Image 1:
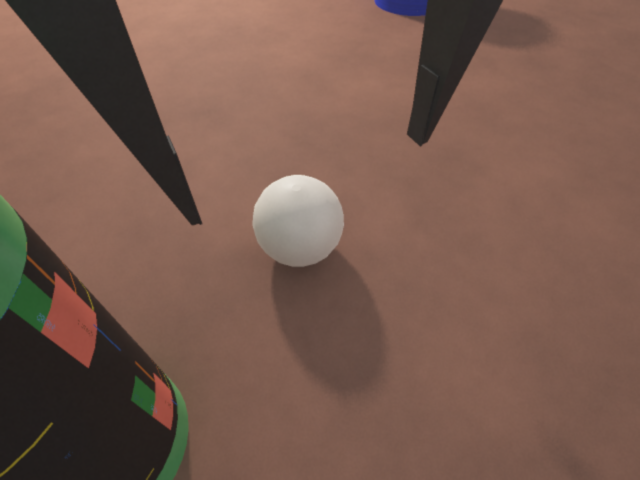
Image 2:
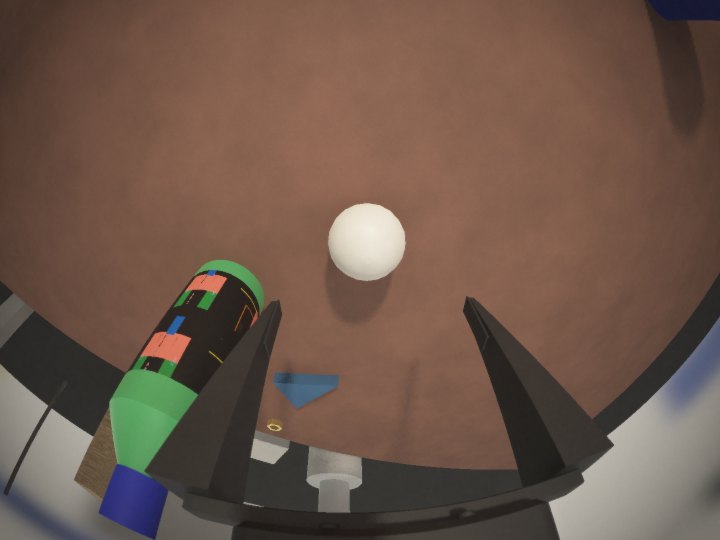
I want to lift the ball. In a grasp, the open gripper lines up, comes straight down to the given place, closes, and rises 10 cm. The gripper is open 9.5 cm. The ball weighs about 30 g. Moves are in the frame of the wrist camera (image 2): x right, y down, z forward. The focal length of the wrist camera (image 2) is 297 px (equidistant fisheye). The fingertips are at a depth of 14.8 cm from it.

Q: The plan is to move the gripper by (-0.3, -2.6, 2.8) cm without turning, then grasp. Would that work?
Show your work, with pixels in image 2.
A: Open fingertips: (288, 258) and (444, 256)
Their height above the table: 2.8 cm
Way in: clear.
The fingers overlap it by 1.8 cm from their tips.
Width at the pads: 4.3 cm
Once gripped, the pads press on it about 15° from head-on.
Weight: about 30 g
Center of mass: (366, 242), 0.7 cm horizontally from the middle of where it's gripped
The pads can hold that.
Answer: Yes.
